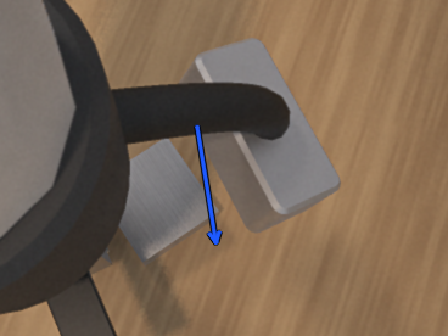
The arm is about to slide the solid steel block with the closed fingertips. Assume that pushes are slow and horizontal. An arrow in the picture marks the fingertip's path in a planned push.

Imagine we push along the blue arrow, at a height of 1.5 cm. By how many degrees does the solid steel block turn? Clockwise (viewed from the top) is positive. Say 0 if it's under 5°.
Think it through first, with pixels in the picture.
The push goes from [197, 126] to [215, 242].
In the picture, it goes mostly down.
The center of mass is at [155, 202].
The push's line passes right of the center of mass.
Pushing down, right of the center of mass, turns it clockwise.
Answer: 21
